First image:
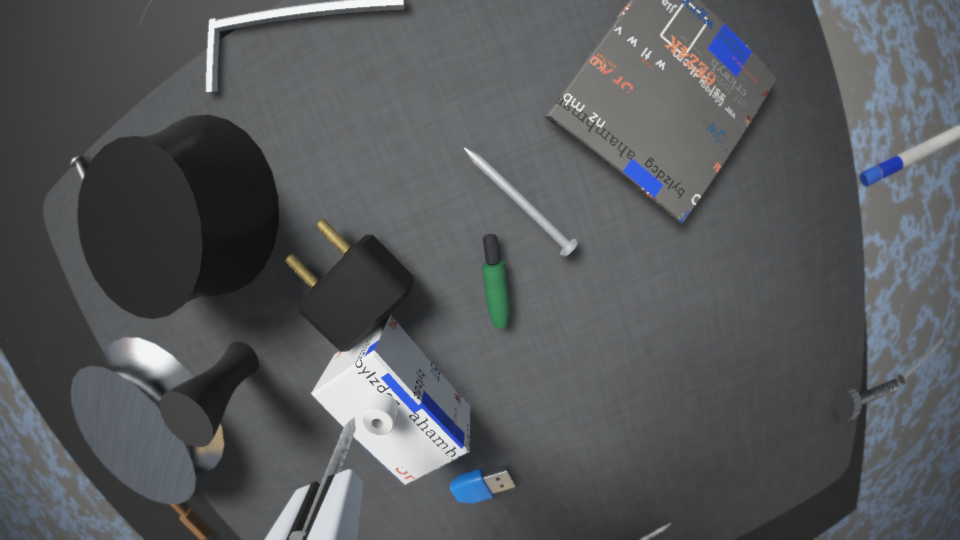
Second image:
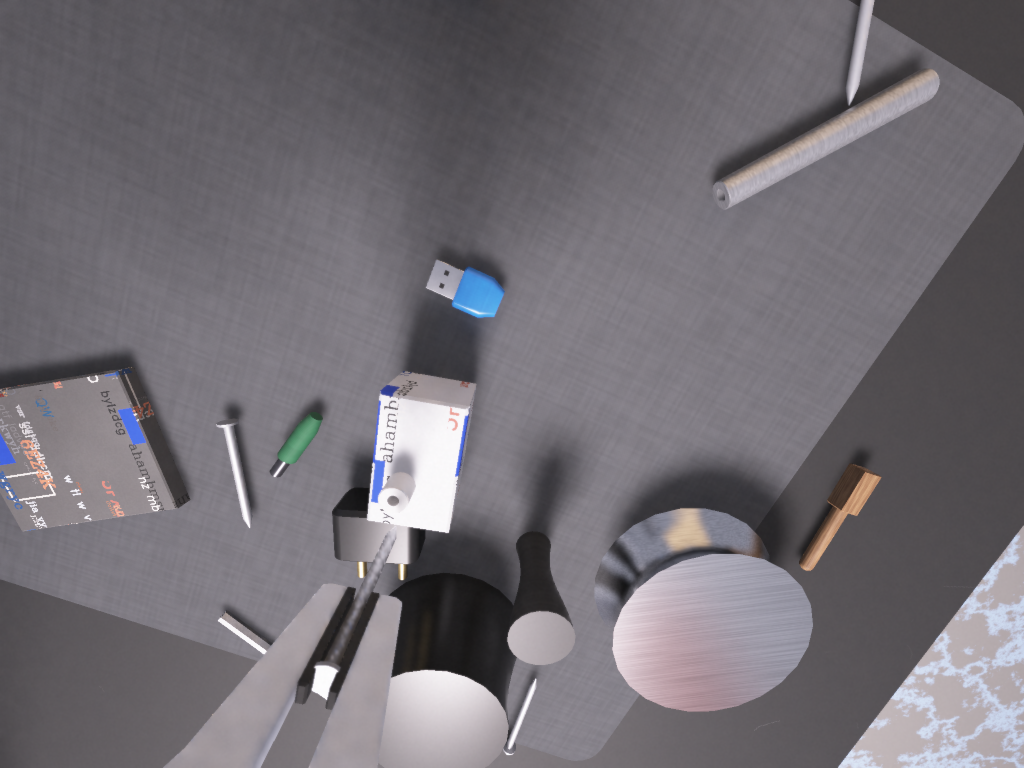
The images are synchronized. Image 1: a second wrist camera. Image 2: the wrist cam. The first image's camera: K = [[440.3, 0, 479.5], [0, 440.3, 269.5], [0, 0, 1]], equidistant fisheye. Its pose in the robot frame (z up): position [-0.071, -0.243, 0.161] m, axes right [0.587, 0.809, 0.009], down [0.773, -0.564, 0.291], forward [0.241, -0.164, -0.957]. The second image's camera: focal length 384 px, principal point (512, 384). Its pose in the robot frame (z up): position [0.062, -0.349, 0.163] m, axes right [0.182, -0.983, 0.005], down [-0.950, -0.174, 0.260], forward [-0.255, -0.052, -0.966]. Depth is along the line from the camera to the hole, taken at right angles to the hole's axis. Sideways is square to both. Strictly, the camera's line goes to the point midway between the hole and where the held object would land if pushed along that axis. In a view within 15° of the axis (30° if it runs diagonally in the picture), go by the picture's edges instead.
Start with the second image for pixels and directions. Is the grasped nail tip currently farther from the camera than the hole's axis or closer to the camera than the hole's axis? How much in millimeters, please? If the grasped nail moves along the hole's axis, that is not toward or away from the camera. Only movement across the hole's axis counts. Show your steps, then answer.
The second image: tip at (395, 526), hole at (393, 500)
The first image: tip at (354, 417), hole at (377, 423)
Let g be the gap along the axis, d the offset away from the second image's camera, and s the offset to the right in the second image
s ≈ 4.8 mm
In the second image it looks 7.1 mm out along the axis: 0.58 g + 0.81 d - 0.02 s = 7.1
In the first image it looks 0.7 mm out along the axis: 0.63 g - 0.6 d + 0.49 s = 0.7
Solving: g = 3.5 mm, d = 6.4 mm
Answer: Farther, 6.4 mm
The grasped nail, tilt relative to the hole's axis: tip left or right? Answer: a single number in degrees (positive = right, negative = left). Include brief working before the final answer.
Tip at (395, 526)
50 mm back along its center line: (331, 665)
If it were straight, that would be at (331, 665)
The difference has a component of 0.0 px right
At about 4.52 px/mm, that's 0.0 / 4.52 = 0.0 mm
Its rear end leans asin(0.0 / 50) = 0° that way
Answer: 0
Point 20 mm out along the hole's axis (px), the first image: (365, 462)
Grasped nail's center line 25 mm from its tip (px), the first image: (334, 468)
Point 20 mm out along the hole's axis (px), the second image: (373, 537)
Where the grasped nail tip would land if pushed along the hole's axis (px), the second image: (398, 520)
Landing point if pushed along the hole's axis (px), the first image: (356, 411)
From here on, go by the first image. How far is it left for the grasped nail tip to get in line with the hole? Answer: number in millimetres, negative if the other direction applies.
-7.9
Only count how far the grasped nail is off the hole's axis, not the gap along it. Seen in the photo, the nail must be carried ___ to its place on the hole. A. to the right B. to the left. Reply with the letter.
A
